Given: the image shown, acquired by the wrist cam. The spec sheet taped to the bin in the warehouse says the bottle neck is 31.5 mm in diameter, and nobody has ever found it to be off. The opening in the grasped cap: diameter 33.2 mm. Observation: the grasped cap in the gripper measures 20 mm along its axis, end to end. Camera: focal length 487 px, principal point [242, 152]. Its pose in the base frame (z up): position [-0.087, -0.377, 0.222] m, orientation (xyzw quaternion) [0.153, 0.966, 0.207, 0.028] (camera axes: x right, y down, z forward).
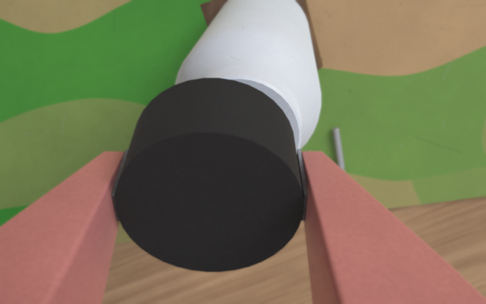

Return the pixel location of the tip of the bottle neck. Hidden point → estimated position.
[239, 136]
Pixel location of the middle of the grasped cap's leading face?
[214, 148]
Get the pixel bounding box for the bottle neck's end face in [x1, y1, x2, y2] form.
[180, 79, 298, 187]
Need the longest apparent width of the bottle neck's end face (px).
119
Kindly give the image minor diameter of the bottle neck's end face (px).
108
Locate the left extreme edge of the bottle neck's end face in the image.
[181, 121]
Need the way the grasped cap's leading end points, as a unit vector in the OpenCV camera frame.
[0.00, -0.59, 0.81]
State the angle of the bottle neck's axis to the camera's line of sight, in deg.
25
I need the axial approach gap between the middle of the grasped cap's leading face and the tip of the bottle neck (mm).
14.0
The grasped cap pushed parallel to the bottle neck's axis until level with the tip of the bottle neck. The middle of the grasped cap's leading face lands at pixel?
[222, 124]
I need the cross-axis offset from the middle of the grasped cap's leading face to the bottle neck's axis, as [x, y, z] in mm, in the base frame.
[-3.1, 4.2, 0.3]
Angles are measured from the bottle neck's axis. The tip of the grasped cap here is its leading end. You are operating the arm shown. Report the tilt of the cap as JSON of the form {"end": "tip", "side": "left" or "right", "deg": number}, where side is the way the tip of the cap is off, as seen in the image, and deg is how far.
{"end": "tip", "side": "left", "deg": 7}
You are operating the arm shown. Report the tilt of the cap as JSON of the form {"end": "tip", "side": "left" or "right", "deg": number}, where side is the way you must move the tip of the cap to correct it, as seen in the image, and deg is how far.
{"end": "tip", "side": "right", "deg": 7}
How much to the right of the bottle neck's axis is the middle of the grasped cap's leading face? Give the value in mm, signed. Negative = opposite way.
-4.9
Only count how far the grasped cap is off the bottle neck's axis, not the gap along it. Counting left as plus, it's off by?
4.9 mm
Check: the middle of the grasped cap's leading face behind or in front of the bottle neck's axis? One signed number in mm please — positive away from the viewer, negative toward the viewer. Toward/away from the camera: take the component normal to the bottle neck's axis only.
-1.9
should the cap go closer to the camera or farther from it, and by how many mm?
farther from the camera, 1.9 mm
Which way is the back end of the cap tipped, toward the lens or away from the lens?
Away from the lens
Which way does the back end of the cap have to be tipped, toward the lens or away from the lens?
Toward the lens
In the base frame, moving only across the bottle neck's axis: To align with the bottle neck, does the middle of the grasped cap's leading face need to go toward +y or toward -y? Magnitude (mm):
4.2 mm +y
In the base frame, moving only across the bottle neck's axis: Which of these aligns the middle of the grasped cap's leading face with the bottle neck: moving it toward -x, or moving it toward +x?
-x
